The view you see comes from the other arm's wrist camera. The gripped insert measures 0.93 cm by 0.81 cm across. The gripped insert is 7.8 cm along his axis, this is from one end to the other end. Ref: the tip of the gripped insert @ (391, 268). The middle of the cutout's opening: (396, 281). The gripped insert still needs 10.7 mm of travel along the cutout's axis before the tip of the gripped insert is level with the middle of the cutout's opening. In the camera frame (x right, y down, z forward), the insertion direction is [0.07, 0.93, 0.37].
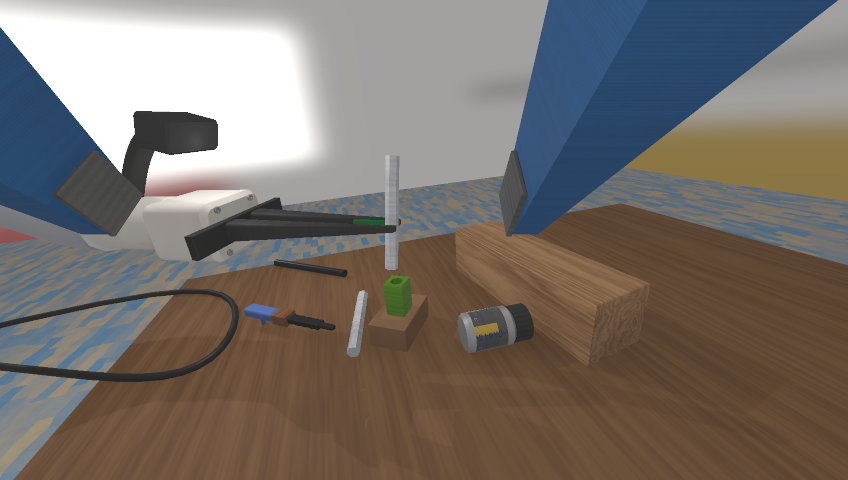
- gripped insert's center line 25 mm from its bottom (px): (391, 234)
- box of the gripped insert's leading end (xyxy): [385, 266, 397, 269]
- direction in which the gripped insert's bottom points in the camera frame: [-0.03, 0.98, 0.20]
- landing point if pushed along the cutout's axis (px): (393, 281)

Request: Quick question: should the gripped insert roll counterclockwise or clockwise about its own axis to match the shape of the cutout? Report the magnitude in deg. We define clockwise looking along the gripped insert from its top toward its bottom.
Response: Can't tell exactly from this view: probably between 23.0 degrees clockwise and 13.0 degrees counterclockwise. A closer look or another angle would help.

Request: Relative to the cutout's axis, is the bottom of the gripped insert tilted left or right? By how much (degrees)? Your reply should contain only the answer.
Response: 7.1 degrees left

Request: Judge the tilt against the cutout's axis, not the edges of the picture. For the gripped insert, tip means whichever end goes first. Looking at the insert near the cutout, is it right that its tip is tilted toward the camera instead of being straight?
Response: Yes

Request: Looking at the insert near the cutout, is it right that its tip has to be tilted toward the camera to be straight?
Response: No
